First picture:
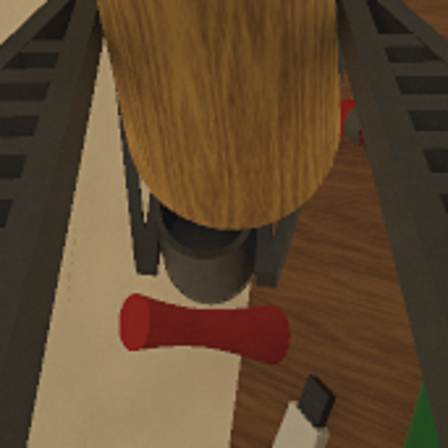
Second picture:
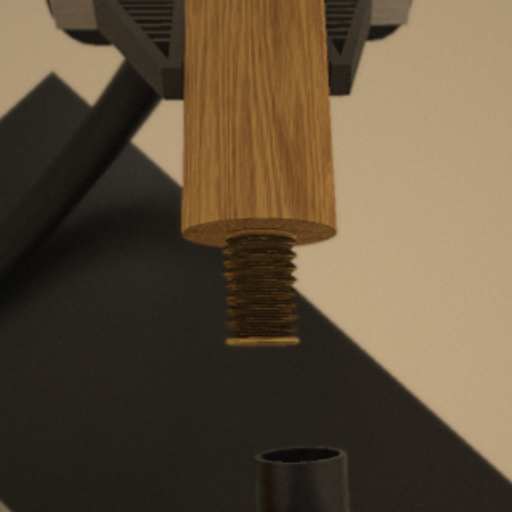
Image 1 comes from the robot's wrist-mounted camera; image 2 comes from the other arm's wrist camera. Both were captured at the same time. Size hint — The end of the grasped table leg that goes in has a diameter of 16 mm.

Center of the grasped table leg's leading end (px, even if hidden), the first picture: (239, 170)
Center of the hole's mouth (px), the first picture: (204, 203)
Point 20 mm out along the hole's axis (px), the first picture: (200, 160)
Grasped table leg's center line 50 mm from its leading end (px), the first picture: (221, 31)
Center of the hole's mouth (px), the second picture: (300, 454)
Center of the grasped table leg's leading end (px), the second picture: (262, 344)
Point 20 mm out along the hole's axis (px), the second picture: (295, 358)
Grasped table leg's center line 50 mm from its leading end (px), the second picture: (257, 104)
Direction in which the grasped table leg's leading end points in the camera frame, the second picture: [0.02, 1.00, 0.02]
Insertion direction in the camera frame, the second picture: [0.05, 1.00, 0.05]
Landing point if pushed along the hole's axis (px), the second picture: (267, 454)
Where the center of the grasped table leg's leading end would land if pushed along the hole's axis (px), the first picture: (241, 220)
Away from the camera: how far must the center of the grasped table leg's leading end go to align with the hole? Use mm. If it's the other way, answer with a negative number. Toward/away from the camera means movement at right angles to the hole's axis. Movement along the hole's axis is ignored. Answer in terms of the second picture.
-2.5
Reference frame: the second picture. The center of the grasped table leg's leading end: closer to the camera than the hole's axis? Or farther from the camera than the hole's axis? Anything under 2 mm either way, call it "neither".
Farther
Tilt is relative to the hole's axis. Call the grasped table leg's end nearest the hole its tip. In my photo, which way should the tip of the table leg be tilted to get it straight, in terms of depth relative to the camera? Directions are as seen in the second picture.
Away from the camera
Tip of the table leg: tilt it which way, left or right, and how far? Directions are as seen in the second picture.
2° to the right
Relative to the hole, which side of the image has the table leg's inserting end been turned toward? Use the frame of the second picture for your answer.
Left
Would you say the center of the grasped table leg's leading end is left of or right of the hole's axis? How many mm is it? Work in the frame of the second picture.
Left, 6.8 mm
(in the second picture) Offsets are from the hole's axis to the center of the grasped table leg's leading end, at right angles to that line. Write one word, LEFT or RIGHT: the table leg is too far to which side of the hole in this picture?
LEFT
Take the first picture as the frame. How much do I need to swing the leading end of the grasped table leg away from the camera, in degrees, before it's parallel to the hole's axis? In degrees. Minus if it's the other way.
-1
